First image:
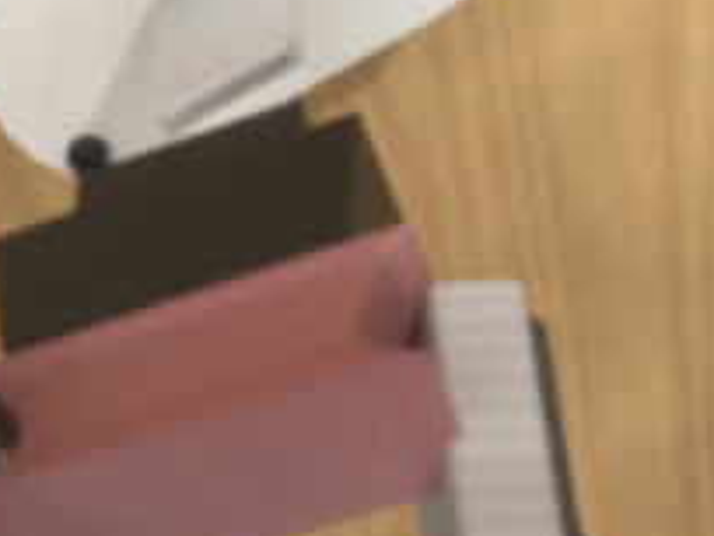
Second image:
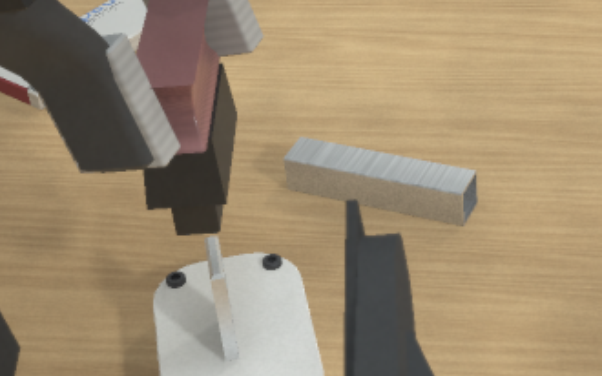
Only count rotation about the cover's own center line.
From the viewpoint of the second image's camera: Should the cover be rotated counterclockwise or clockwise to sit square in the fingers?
Clockwise

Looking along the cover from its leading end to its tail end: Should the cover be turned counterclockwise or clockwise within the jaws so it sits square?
Counterclockwise

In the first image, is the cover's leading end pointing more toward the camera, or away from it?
Away

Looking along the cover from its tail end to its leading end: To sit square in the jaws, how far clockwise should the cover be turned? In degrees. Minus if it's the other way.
21
